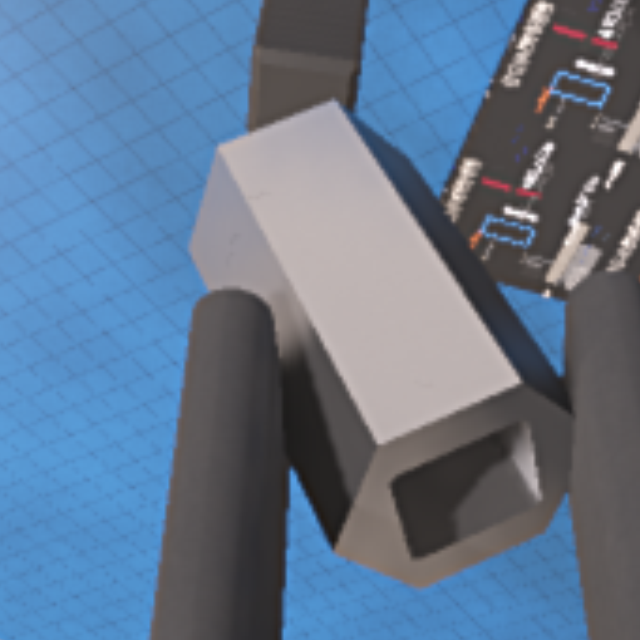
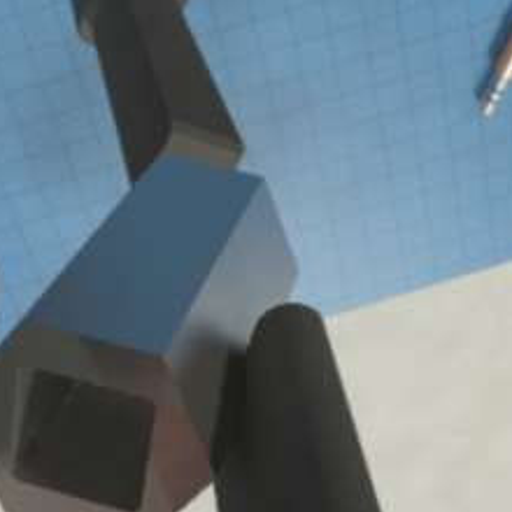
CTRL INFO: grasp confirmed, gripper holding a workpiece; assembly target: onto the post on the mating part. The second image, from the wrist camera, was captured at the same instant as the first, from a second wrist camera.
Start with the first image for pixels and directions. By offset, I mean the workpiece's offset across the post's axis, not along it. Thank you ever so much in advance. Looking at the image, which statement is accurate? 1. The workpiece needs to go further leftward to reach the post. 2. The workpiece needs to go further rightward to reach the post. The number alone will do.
1
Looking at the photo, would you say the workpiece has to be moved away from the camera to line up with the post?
Yes
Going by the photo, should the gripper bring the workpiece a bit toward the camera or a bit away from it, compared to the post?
A bit away from the camera, 1.2 mm.
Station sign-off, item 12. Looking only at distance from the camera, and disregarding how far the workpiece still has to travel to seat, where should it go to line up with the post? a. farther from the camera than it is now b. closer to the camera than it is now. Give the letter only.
a
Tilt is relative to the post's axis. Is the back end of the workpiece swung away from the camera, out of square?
No
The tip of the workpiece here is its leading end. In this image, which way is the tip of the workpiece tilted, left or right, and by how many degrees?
Left, 25 degrees
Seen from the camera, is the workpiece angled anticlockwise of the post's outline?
Yes
